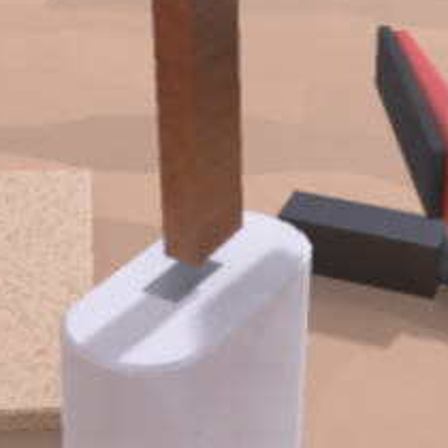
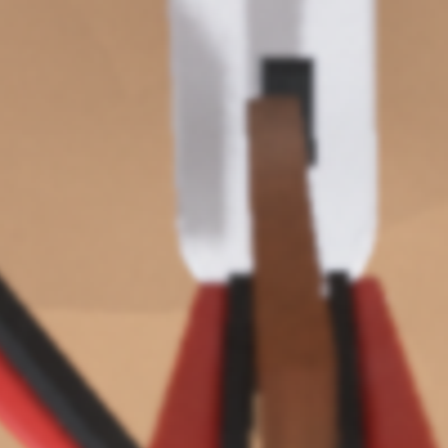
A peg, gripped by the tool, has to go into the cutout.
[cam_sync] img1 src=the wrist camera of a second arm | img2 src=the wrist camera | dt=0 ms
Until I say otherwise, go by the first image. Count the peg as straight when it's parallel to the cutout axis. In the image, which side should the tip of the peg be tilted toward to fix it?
Left
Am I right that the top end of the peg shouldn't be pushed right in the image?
No
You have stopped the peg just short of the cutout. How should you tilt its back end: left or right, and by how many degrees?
Right, 3°
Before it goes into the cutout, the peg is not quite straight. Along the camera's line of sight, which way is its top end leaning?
Toward the camera
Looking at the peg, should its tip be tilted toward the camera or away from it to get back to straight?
toward
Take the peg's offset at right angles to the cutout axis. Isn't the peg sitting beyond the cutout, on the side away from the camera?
Yes
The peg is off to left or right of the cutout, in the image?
Right
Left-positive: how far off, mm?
-2.4 mm
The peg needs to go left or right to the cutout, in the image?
Left
